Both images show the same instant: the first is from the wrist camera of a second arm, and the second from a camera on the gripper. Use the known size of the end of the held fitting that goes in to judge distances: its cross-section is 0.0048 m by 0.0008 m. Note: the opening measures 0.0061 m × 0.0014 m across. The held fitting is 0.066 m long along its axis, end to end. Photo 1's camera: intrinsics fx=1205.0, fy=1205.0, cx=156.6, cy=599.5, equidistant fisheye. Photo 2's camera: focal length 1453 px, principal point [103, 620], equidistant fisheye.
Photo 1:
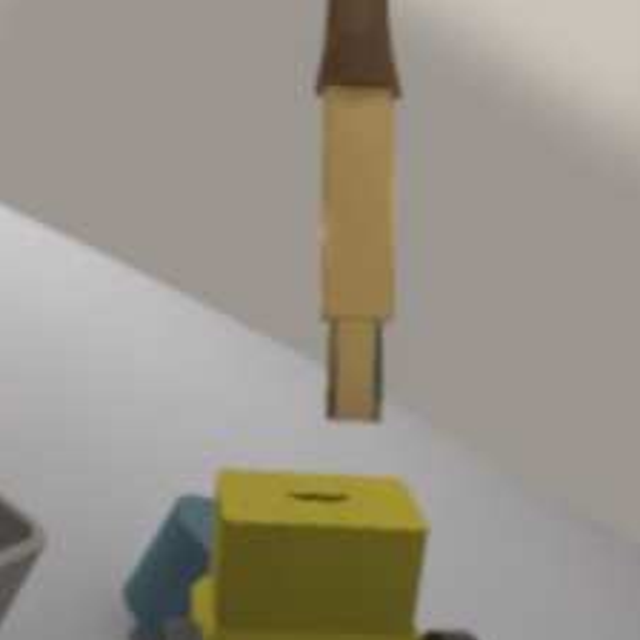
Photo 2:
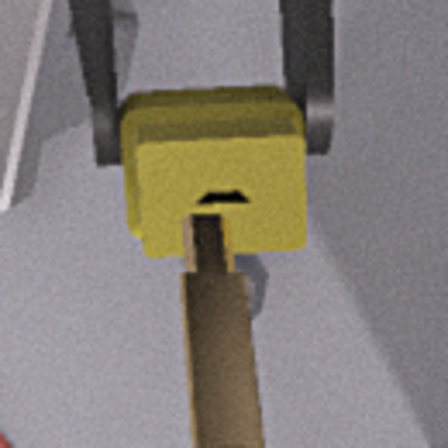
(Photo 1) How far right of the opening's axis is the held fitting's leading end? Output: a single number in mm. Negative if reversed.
+2.2

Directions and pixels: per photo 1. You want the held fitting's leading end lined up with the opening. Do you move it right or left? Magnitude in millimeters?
2.2 mm left

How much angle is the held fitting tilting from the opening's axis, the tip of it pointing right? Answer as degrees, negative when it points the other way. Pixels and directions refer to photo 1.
+4

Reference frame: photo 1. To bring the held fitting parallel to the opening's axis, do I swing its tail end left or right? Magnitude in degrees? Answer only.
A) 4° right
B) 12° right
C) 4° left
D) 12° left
A

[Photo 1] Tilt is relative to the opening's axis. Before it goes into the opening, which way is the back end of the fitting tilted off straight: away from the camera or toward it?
The back end is tilted 28° away from the camera.

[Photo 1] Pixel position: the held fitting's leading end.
[354, 420]

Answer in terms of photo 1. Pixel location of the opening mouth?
[319, 497]

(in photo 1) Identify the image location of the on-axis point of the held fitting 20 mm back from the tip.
[357, 198]

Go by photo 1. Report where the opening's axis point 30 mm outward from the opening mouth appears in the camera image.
[352, 145]

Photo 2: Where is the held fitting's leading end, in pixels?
[205, 216]

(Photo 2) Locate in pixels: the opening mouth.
[223, 197]

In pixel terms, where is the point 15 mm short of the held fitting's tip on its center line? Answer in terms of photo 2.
[216, 328]

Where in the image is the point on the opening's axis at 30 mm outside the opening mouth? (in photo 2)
[251, 285]

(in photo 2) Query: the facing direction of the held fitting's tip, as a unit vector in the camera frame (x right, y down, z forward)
[-0.02, -0.86, 0.51]

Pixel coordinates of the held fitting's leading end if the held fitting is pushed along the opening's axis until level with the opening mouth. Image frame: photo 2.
[200, 198]

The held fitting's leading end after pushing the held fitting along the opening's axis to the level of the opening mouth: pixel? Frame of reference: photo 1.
[345, 499]

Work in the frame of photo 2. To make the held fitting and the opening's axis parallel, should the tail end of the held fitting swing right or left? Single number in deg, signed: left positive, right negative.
+1

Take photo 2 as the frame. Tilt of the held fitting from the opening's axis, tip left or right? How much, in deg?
1° left

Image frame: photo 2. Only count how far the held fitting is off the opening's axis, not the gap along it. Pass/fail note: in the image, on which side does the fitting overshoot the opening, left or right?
Left

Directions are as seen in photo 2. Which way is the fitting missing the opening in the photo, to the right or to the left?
It's missing it to the left.
